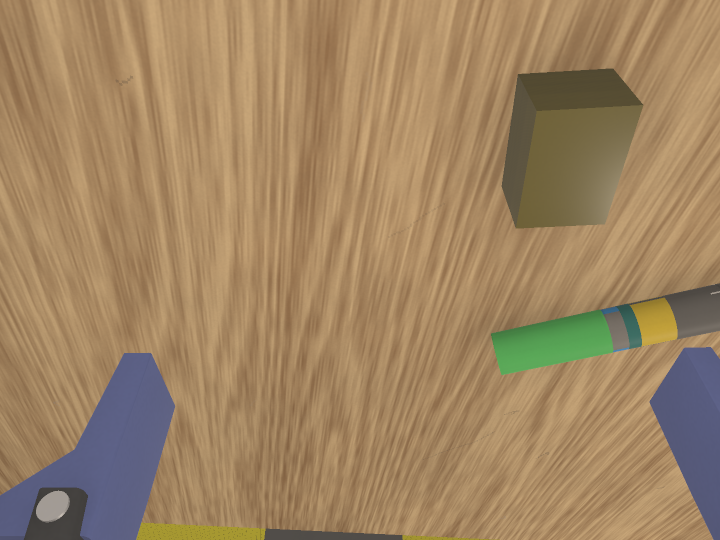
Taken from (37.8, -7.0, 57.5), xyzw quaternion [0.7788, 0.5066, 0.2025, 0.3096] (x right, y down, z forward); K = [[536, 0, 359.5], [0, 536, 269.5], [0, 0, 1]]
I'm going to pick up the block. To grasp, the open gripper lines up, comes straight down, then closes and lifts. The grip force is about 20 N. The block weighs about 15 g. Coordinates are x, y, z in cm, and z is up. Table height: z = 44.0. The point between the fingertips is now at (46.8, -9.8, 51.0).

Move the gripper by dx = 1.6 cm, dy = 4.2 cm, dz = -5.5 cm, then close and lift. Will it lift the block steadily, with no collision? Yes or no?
Yes

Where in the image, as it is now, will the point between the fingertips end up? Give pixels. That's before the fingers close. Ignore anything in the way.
(559, 211)

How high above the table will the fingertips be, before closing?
1.5 cm

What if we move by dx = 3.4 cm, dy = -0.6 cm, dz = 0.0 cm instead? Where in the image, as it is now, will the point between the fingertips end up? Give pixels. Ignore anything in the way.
(436, 457)

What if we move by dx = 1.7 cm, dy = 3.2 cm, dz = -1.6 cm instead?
(562, 325)

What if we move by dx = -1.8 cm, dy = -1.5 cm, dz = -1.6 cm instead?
(314, 289)

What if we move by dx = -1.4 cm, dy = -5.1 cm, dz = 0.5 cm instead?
(166, 420)
